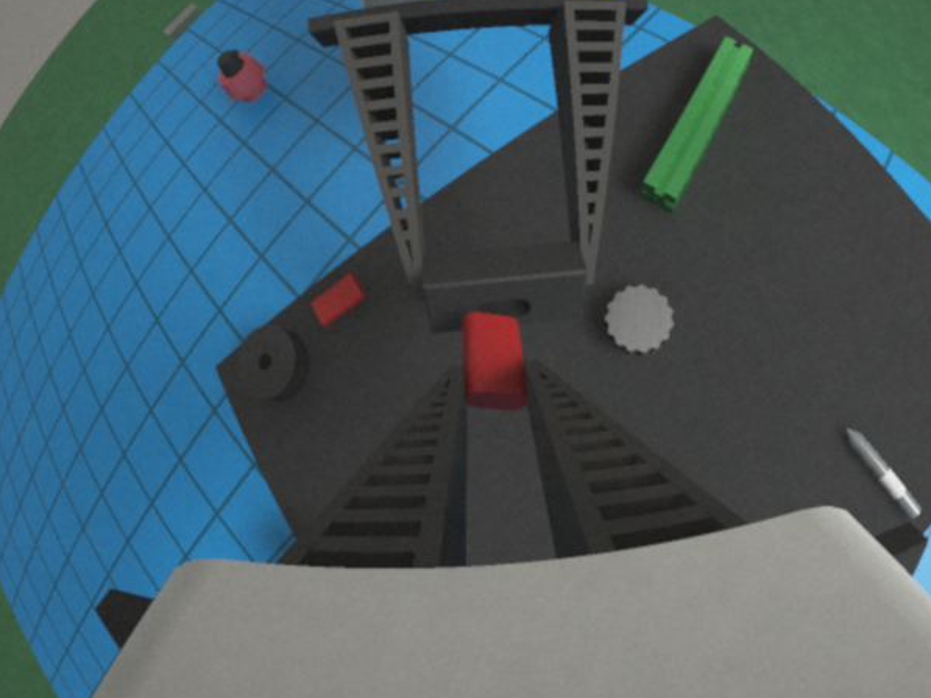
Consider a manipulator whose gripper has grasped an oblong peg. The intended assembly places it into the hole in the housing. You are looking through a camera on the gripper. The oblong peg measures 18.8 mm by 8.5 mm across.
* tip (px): [490, 323]
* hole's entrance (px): [503, 309]
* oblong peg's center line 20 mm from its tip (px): [494, 371]
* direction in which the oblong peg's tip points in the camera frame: [-0.07, -0.70, 0.71]
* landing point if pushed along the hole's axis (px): [488, 305]
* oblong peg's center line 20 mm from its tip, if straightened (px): [496, 372]
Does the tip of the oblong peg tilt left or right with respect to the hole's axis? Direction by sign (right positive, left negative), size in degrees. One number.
2
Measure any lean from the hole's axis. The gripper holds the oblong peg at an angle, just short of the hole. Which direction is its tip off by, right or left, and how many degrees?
Right, 2 degrees
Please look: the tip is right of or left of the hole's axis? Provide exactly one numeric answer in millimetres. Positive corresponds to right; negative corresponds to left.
-4.9
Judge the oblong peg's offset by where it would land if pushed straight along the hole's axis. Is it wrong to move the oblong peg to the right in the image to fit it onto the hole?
No
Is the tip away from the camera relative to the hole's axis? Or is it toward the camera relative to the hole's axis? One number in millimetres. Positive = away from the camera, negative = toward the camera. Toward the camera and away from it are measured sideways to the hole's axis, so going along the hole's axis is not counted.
-3.1
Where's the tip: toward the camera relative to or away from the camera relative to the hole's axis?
toward
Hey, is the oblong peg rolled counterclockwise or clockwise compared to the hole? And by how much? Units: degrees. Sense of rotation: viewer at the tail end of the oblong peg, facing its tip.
clockwise, 18 degrees
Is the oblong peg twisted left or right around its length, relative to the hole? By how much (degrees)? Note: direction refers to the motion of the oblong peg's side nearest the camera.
right, 18 degrees
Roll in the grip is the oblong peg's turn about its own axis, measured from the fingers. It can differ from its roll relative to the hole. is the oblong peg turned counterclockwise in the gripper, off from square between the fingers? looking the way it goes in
no
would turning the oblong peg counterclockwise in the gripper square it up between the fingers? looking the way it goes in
yes
